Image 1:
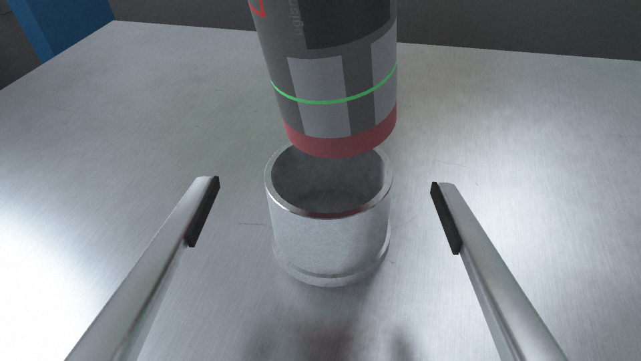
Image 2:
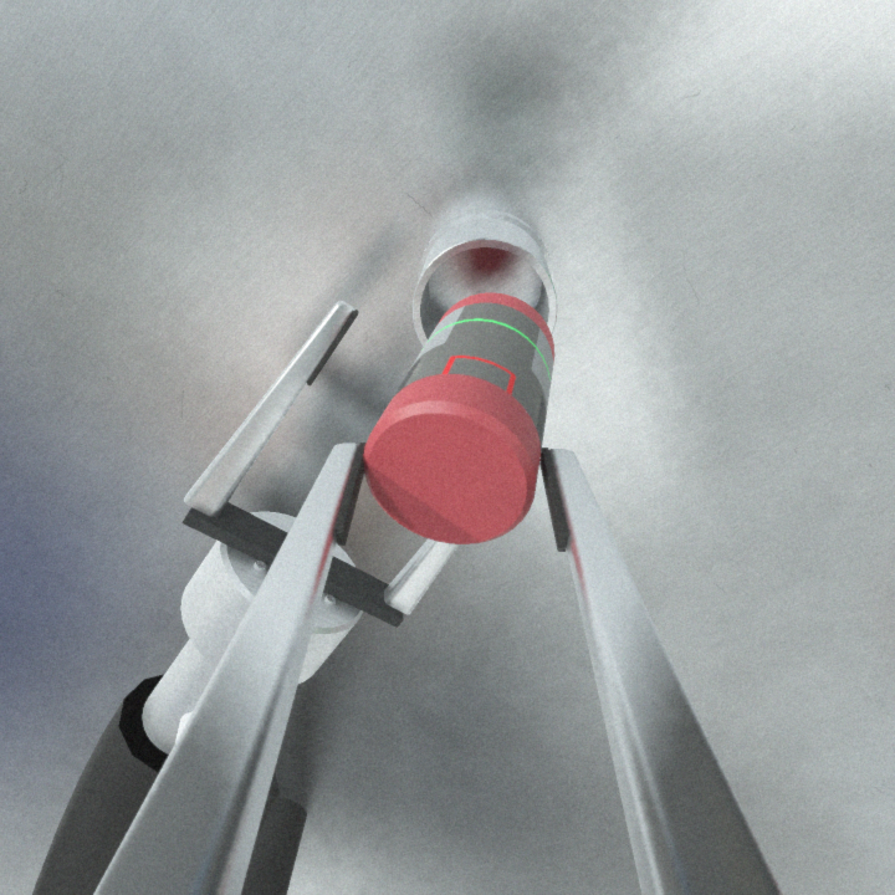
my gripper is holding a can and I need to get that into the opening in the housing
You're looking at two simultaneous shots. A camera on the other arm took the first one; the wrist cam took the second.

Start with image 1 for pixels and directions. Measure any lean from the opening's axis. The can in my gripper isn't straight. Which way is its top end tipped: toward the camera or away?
Toward the camera.

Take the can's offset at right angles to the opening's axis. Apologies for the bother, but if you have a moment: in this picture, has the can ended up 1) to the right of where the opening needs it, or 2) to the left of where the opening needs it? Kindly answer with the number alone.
1

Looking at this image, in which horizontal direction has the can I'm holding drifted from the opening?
To the right.

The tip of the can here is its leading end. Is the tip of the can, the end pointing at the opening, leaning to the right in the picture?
Yes

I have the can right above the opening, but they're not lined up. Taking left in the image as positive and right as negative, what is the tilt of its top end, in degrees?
6.3°

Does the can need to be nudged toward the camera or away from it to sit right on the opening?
Away from it
